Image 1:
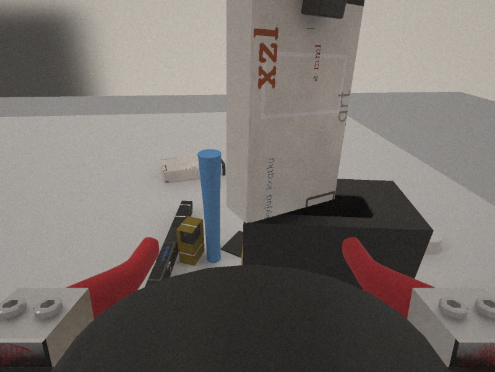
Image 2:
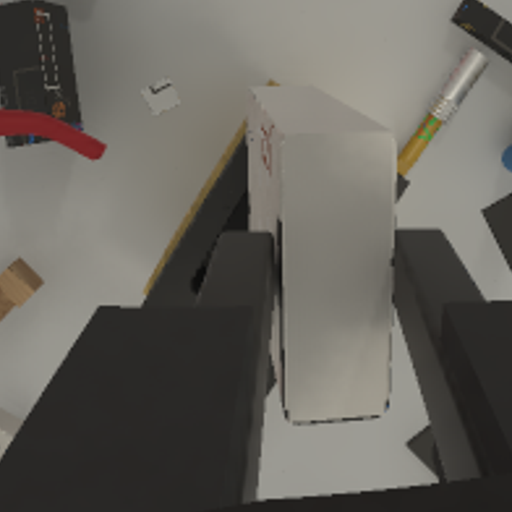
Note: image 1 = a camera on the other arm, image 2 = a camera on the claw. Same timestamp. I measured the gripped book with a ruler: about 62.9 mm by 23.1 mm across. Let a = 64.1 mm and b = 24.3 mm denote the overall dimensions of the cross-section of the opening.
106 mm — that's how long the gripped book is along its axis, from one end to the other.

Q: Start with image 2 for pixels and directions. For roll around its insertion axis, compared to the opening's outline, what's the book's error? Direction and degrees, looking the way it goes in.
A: Counterclockwise 33°
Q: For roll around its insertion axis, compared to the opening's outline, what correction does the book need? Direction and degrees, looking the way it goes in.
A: Clockwise 33°
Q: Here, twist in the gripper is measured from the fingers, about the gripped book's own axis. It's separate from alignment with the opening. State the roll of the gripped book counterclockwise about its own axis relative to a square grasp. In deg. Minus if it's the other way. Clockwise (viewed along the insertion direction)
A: 0
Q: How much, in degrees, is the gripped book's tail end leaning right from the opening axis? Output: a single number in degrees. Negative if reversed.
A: 5
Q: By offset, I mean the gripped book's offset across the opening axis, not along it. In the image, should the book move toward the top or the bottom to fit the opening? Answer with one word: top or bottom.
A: bottom
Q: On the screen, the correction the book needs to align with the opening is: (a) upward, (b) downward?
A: (b) downward
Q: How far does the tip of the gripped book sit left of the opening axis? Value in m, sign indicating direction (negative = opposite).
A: -0.006
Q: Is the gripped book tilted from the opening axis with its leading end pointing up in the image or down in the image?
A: Up
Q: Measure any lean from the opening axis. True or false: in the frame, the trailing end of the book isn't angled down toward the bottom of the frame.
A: False
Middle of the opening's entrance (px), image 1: x=314, y=203
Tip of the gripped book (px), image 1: x=283, y=202
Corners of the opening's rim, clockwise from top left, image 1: x=260, y=191, x=362, y=195, x=375, y=217, x=260, y=212
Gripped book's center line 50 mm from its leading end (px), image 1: x=290, y=114
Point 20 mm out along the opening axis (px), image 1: x=319, y=173
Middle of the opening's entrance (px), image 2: x=263, y=231
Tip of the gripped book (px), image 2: x=282, y=179
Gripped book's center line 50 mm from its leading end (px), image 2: x=302, y=217
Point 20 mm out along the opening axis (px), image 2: x=263, y=245
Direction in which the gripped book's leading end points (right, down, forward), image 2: [-0.12, -0.25, 0.96]
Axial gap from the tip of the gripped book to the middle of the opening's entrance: 0.003 m
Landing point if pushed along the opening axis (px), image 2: x=282, y=178
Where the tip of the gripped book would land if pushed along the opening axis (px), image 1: x=282, y=206
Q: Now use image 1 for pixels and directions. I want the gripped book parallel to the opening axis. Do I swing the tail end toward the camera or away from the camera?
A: Toward
